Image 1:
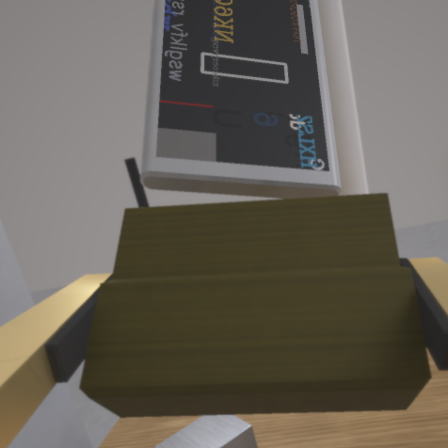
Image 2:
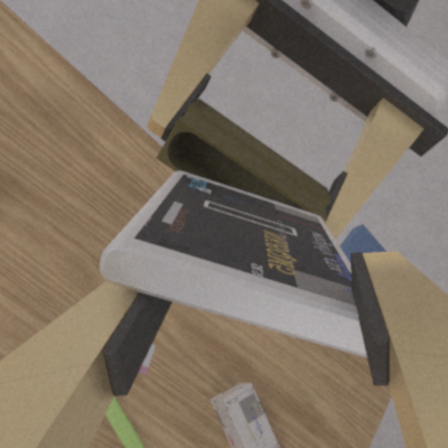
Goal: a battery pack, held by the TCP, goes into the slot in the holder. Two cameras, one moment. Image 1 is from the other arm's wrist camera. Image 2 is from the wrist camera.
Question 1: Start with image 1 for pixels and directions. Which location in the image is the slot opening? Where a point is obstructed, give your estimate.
[257, 220]
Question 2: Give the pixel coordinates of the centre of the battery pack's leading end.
[244, 189]
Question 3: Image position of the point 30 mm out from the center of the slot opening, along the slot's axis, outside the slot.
[257, 132]
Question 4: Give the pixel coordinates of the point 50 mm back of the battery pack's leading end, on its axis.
[240, 45]
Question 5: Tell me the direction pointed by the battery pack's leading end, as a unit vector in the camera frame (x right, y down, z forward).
[0.05, 0.92, -0.38]
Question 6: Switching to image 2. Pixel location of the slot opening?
[242, 189]
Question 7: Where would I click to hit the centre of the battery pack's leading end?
[247, 204]
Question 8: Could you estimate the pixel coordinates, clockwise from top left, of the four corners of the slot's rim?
[180, 124], [321, 221], [299, 249], [161, 157]
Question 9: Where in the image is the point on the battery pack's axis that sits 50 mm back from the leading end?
[249, 245]
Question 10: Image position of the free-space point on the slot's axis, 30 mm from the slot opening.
[232, 216]
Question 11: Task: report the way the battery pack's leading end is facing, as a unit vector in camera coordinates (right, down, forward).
[-0.04, -0.33, 0.94]
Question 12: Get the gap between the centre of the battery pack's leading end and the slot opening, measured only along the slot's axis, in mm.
10.0 mm
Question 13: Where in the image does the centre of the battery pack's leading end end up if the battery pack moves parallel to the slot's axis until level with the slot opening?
[250, 195]
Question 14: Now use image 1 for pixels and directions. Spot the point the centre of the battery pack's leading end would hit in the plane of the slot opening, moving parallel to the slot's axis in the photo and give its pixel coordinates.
[243, 221]
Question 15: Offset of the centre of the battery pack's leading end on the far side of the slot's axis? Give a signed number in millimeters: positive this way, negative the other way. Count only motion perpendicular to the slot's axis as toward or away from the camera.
+0.6
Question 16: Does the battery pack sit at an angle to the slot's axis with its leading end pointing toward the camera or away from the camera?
away
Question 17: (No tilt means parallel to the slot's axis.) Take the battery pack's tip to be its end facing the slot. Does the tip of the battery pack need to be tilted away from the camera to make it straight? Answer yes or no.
no
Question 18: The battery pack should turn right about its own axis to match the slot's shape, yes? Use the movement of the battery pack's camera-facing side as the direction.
no
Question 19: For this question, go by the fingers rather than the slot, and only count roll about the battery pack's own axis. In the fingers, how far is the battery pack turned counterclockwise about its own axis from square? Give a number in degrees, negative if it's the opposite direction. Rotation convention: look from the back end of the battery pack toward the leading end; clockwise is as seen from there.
-23
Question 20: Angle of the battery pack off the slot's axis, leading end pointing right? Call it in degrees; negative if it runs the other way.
+3
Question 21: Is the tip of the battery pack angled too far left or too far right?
Too far right
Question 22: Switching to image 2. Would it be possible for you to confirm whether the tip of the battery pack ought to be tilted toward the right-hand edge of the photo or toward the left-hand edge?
It ought to be tilted toward the right-hand edge.
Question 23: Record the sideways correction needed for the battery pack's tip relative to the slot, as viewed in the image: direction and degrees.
Right, 3°
